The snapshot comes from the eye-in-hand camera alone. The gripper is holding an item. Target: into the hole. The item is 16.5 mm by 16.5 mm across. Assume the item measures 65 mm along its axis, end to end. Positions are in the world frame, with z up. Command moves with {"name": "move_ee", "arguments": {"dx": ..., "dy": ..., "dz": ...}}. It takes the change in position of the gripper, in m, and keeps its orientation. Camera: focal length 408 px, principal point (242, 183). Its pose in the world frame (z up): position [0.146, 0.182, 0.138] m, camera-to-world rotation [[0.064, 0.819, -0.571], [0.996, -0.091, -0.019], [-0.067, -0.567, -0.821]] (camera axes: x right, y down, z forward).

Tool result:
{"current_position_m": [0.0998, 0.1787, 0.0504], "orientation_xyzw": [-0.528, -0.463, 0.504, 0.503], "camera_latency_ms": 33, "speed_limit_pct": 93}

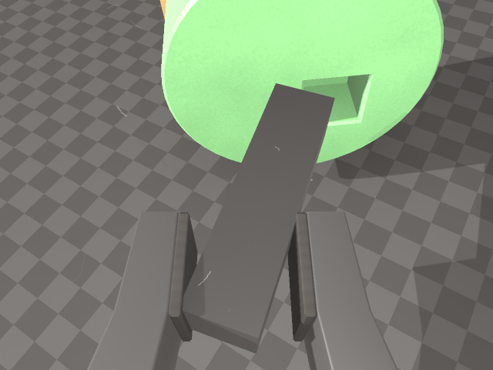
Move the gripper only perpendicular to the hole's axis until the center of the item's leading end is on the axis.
{"name": "move_ee", "arguments": {"dx": 0.0000, "dy": 0.0111, "dz": -0.0049}}

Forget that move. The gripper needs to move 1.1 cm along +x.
{"name": "move_ee", "arguments": {"dx": 0.0110, "dy": 0.0000, "dz": 0.0000}}

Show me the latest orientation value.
[-0.528, -0.463, 0.504, 0.503]
